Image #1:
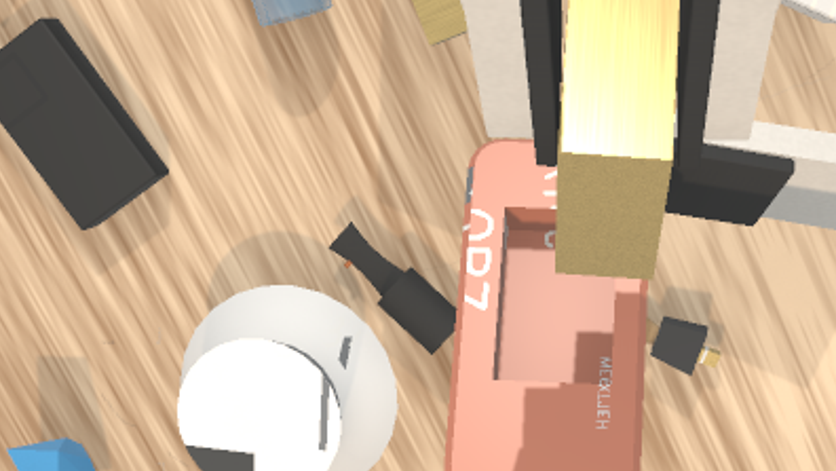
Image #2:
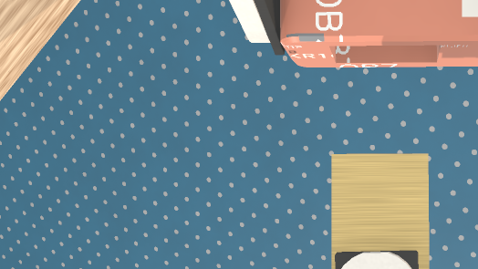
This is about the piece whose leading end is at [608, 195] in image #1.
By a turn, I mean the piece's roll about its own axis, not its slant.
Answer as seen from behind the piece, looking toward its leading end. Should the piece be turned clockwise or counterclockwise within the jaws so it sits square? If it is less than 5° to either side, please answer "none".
none
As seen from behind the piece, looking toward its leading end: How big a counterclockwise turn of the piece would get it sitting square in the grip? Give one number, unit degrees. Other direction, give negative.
2
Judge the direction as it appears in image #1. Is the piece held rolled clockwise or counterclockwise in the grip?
clockwise
